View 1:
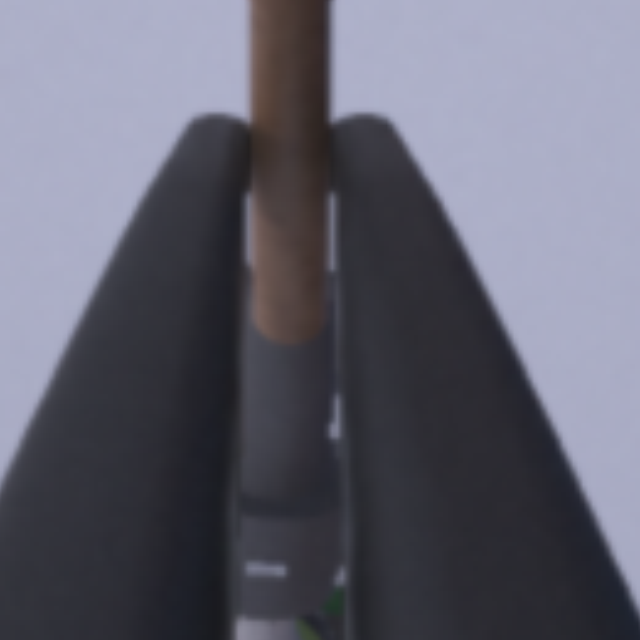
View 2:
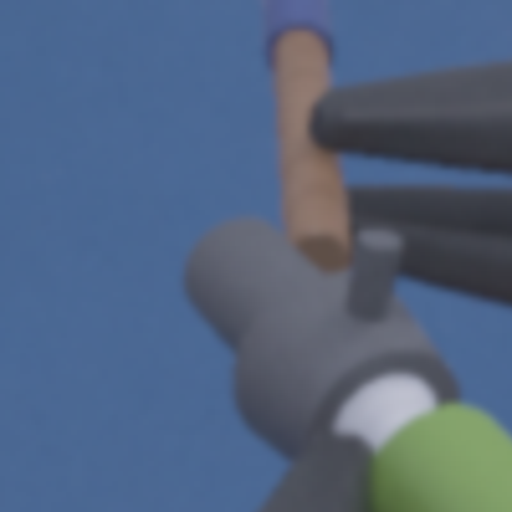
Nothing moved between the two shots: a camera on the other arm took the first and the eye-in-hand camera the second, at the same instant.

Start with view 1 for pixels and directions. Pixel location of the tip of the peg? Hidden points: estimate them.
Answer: [290, 317]
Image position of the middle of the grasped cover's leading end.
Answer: [288, 282]
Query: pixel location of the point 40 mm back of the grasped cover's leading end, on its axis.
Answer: [260, 607]
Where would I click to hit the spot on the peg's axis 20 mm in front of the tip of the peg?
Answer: [290, 440]
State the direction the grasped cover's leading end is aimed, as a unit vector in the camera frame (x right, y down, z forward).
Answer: [0.08, -0.96, -0.26]
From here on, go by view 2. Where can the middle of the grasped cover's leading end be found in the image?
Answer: [235, 268]
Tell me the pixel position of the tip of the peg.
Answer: [318, 259]
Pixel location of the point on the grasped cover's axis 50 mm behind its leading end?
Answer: [458, 504]
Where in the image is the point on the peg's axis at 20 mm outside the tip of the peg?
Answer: [327, 349]
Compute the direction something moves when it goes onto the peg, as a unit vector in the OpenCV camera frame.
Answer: [-0.13, -0.44, 0.89]
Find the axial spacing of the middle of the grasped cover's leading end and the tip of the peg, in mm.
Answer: 5 mm
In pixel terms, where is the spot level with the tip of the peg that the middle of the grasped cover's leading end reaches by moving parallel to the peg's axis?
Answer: [235, 245]
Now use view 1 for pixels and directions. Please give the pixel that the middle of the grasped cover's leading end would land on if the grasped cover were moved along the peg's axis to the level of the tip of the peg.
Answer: [288, 247]
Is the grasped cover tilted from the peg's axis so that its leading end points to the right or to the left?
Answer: right
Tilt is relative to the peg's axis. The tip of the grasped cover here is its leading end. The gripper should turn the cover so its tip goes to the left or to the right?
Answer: So the tip goes to the left.
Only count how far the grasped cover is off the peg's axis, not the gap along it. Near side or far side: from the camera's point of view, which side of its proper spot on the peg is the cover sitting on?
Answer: Far side
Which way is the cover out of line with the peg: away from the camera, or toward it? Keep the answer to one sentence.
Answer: It is out of line away from the camera.
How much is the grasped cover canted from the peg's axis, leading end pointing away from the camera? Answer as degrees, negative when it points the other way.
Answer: 22.3
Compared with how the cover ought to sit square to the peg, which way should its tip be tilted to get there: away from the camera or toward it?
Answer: Toward it
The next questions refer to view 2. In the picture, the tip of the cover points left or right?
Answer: left
